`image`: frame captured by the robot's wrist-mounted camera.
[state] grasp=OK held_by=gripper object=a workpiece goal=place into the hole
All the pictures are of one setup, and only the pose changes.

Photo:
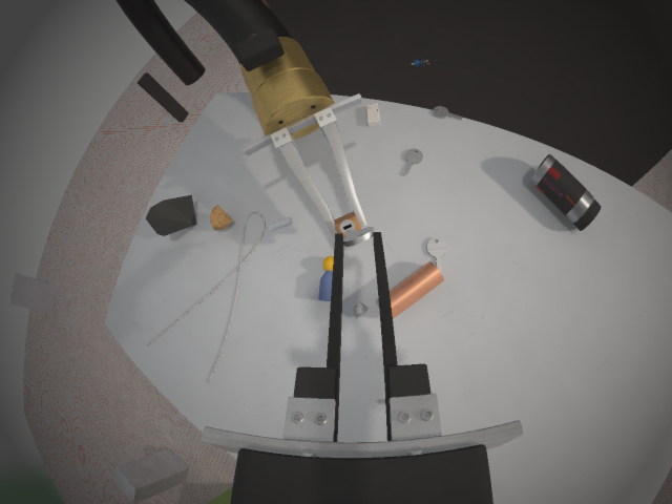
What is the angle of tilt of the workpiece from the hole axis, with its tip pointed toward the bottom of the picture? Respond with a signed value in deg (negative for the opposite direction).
+7
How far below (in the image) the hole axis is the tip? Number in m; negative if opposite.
-0.0022

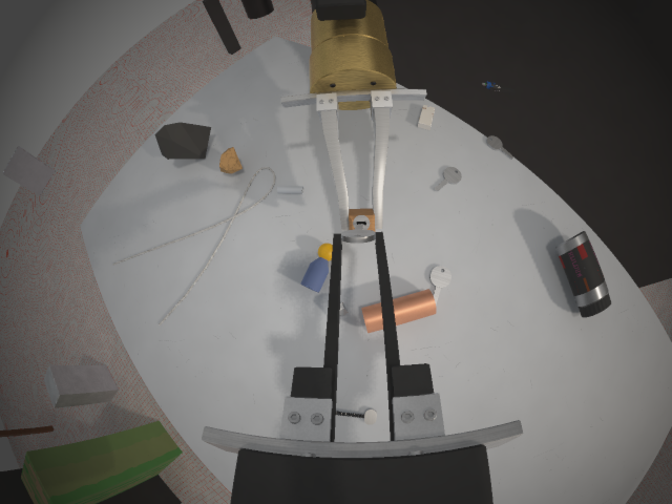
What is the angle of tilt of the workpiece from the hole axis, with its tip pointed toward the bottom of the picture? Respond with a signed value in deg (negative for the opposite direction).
+2
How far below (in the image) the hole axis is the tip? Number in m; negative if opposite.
+0.0012

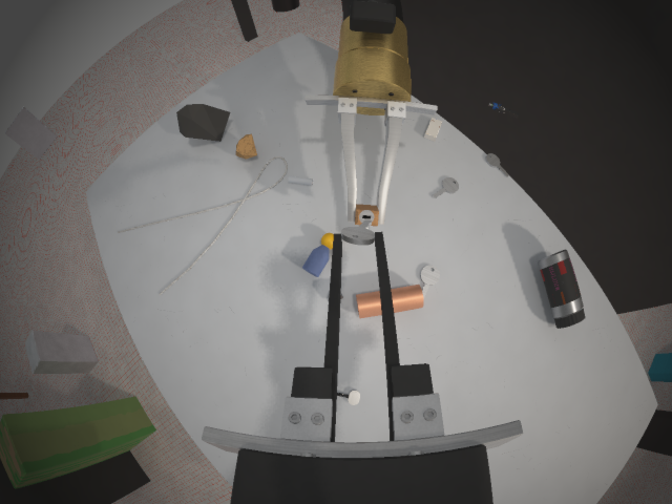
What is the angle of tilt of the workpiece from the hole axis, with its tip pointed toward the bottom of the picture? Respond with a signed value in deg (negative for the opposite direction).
-3
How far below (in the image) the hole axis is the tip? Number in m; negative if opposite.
-0.0034

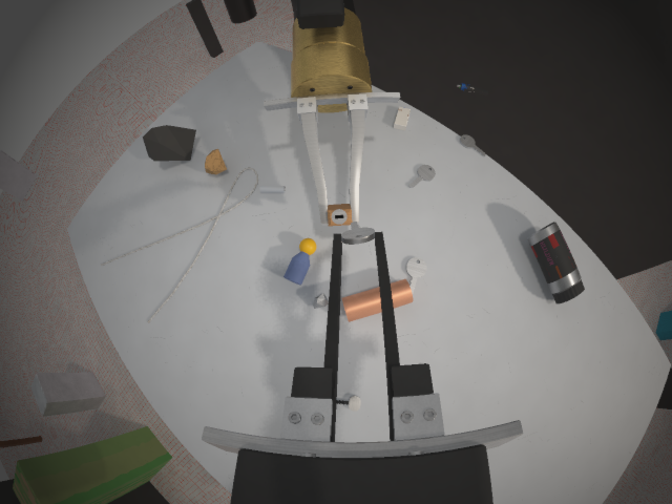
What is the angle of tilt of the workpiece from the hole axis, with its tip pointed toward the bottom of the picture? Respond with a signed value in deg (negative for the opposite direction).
-1
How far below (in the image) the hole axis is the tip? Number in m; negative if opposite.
+0.0005

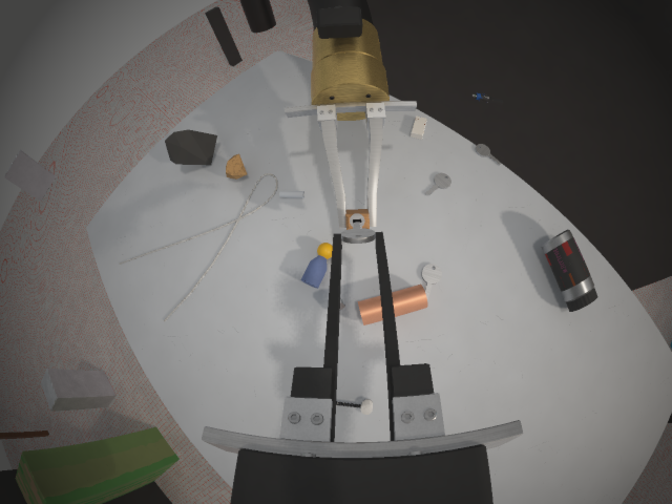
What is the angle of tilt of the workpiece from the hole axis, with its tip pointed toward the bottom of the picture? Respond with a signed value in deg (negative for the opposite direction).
-3
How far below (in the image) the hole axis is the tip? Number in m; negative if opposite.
-0.0028
